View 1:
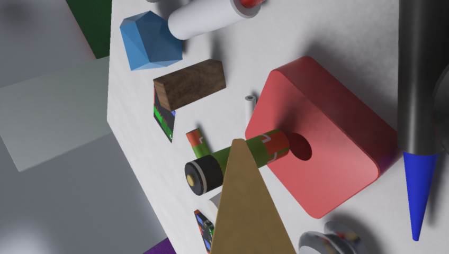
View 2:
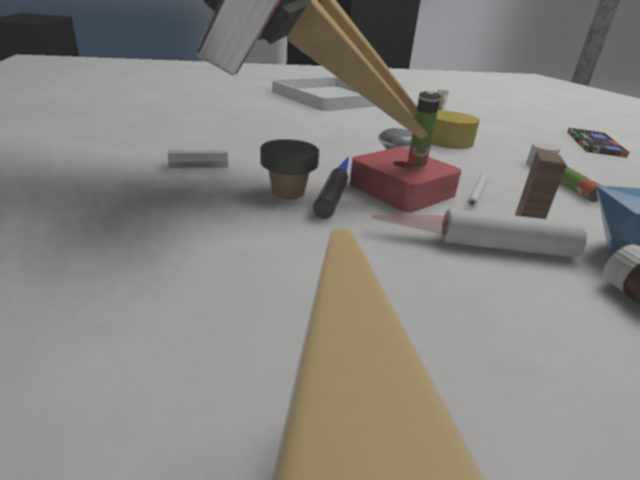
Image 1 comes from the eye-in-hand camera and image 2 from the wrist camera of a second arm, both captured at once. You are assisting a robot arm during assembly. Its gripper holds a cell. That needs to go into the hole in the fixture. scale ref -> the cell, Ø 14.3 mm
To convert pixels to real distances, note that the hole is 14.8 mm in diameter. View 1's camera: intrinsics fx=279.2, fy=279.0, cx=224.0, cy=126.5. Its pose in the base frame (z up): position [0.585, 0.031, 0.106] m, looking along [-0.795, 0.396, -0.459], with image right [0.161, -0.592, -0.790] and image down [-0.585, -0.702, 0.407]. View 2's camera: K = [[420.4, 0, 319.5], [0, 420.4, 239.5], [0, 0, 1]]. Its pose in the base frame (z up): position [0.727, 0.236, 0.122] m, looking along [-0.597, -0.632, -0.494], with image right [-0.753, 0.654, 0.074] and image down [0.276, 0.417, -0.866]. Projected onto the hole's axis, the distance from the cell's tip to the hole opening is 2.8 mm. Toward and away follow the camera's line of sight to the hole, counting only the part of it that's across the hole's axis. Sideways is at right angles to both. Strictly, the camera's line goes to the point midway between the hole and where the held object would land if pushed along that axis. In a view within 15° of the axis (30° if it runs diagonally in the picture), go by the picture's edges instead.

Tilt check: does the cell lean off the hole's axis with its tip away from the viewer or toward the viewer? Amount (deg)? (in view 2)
9° away
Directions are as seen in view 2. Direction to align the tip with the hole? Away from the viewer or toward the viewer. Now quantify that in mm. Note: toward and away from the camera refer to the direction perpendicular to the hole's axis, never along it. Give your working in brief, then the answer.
View 2: tip at [417, 162], hole at [402, 164]
View 1: tip at [279, 142], hole at [299, 146]
Let g be the gap along the axis, d the offset away from view 2's camera, and s the offset to the right in view 2
s ≈ 10.3 mm
In view 2 it looks 2.5 mm out along the axis: 0.95 g + 0.31 d - 0.01 s = 2.5
In view 1 it looks -7.1 mm across the axis (down is positive): 0.75 d - 0.66 s = -7.1
Solving: g = 2.9 mm, d = -0.4 mm
=> 0.4 mm away
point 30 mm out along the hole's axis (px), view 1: [252, 177]
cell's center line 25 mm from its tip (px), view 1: [240, 159]
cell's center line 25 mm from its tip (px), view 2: [423, 130]
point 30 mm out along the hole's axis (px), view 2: [409, 123]
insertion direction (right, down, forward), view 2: [-0.07, 0.87, 0.49]
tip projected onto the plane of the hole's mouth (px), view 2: [416, 166]
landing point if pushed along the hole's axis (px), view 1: [283, 140]
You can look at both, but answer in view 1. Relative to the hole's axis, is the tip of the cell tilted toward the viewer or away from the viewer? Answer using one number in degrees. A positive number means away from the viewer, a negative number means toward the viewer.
6
